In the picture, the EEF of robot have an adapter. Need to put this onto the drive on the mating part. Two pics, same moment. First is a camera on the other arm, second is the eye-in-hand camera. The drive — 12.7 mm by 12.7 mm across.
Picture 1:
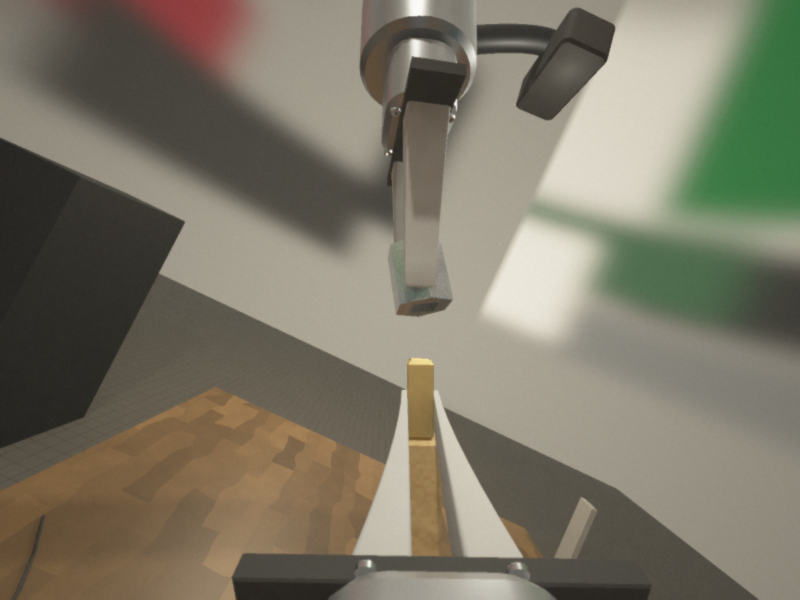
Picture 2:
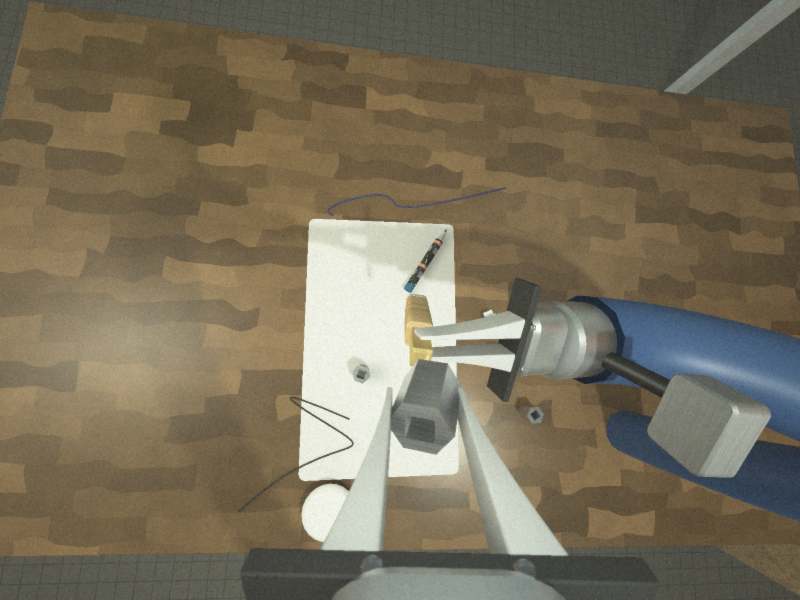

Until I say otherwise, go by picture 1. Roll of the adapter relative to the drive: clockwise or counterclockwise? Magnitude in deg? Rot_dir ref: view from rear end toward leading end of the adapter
8 degrees counterclockwise
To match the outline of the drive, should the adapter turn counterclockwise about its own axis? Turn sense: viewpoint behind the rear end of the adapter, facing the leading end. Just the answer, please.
No
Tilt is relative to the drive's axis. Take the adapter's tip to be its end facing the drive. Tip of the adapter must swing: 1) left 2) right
1
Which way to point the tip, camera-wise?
Away from the camera.
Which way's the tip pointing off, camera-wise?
Toward the camera.
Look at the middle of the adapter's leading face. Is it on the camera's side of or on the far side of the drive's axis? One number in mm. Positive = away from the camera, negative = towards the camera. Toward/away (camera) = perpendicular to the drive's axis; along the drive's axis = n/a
-4.4
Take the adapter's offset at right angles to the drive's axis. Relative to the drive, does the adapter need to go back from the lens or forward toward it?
Back from the lens, 4.4 mm.
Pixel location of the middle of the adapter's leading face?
[423, 307]
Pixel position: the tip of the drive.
[420, 359]
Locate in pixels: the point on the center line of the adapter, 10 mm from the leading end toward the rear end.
[420, 289]
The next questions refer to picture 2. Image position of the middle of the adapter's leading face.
[432, 381]
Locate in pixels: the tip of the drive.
[421, 359]
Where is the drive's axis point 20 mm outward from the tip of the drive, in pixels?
[423, 377]
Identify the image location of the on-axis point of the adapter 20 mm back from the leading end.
[425, 408]
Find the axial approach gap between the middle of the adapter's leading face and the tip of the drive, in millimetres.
25.4
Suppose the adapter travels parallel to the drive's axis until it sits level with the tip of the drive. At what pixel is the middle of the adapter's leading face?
[429, 358]
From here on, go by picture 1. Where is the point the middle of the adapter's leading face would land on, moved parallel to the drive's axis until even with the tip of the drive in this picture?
[423, 360]
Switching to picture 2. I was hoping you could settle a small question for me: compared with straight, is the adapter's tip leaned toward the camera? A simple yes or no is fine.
Yes
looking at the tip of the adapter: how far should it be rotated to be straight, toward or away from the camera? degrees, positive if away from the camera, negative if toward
+5°
